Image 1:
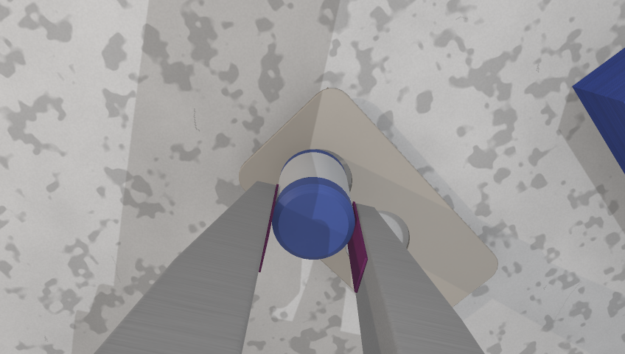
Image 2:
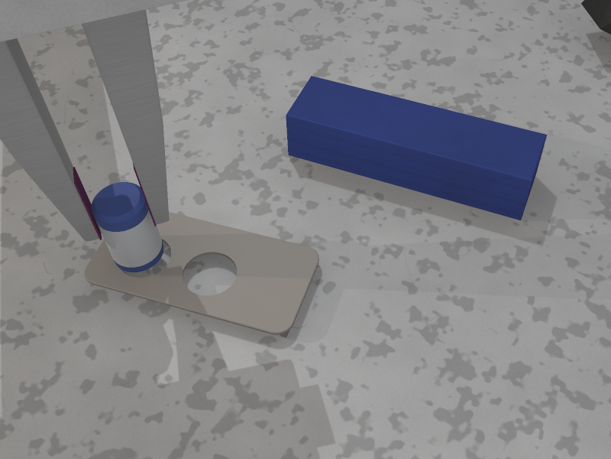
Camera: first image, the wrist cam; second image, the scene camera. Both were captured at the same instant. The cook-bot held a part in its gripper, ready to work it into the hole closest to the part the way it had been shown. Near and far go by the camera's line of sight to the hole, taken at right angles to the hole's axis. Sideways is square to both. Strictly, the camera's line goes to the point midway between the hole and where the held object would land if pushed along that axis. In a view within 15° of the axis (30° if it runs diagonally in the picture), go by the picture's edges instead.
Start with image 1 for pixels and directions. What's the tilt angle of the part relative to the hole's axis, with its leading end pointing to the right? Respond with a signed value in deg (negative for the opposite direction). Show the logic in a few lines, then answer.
Leading end at (313, 179)
30 mm back along its center line: (313, 212)
If it were straight, that would be at (319, 213)
The difference has a component of 5.2 px to the left
At about 3.25 px/mm, that's 5.2 / 3.25 = 1.6 mm
Its tail end leans asin(1.6 / 30) = 3° that way, so its leading end points to the right
Answer: 3
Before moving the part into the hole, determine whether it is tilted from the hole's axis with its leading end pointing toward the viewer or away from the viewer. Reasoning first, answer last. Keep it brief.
If it were straight, the part would be seen about 21° from end-on
It's seen about 19° from end-on
Its tail end leans 21 - 19 = 2° toward the viewer, so its leading end points away from the viewer
Answer: away
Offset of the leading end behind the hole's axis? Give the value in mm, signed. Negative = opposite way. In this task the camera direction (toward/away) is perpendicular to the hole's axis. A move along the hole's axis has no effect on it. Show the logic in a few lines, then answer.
Image 1: leading end at (313, 179), hole at (317, 182)
Image 2: leading end at (139, 254), hole at (144, 256)
Let g be the gap along the axis, d the offset away from image 1's camera, and s the offset to the right in image 1
s ≈ -1.5 mm
In image 1 it looks -1.3 mm out along the axis: 0.36 g + 0.93 d + 0.01 s = -1.3
In image 2 it looks 1.4 mm out along the axis: 0.65 g - 0.73 d + 0.23 s = 1.4
Solving: g = 0.8 mm, d = -1.7 mm
Answer: -1.7
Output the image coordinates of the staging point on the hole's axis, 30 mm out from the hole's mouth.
(324, 216)
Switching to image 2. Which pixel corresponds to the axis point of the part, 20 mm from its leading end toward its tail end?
(128, 227)
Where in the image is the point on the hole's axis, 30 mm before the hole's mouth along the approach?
(132, 214)
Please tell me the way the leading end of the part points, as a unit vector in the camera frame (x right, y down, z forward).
[0.09, 0.64, 0.77]
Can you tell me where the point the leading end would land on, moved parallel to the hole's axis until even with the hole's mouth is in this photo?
(140, 255)
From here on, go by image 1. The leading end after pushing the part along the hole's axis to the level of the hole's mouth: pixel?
(313, 178)
